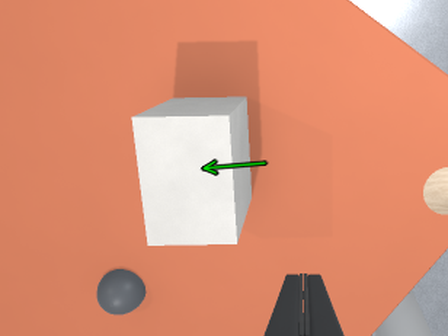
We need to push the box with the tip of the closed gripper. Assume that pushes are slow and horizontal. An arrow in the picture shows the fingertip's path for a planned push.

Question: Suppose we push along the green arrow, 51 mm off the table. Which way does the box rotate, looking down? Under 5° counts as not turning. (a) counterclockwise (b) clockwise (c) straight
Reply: c
